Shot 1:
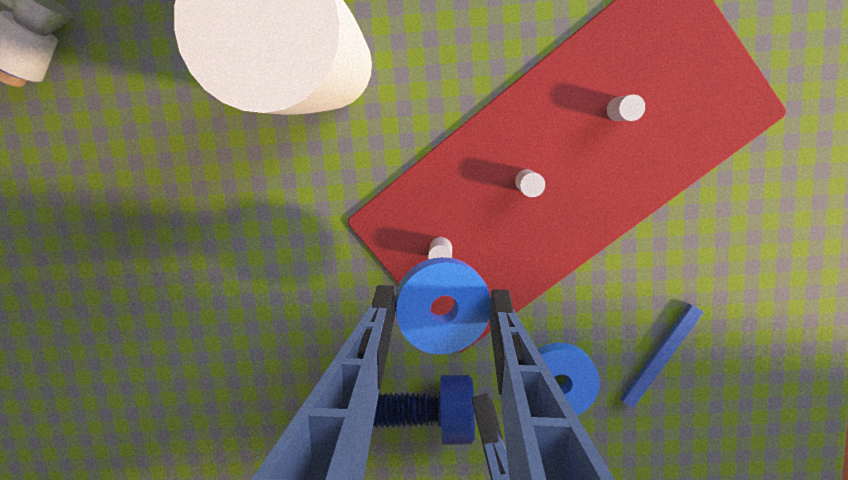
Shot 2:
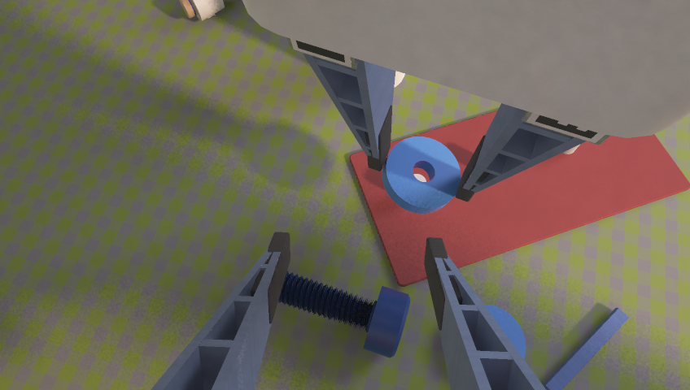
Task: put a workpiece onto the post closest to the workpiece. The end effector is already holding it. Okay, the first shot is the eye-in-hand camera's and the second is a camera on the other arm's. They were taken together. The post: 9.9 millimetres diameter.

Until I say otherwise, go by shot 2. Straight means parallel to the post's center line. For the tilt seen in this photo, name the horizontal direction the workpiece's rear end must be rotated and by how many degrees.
Left, 11°
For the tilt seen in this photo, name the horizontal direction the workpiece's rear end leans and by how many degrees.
Right, 11°
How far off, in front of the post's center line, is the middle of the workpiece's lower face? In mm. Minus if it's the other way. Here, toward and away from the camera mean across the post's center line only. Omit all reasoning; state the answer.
11.1
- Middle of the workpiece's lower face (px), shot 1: (440, 302)
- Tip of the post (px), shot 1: (440, 256)
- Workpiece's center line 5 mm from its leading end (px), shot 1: (443, 306)
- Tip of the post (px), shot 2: (416, 182)
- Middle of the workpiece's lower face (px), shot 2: (418, 178)
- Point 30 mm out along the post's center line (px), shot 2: (425, 153)
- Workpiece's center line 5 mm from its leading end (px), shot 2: (421, 173)
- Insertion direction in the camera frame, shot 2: [0.01, 0.41, 0.91]
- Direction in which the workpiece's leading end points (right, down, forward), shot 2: [-0.16, 0.34, 0.93]
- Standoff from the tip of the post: 26.0 mm
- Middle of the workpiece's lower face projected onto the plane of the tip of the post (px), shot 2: (411, 200)
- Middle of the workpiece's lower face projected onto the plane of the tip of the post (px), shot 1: (441, 282)
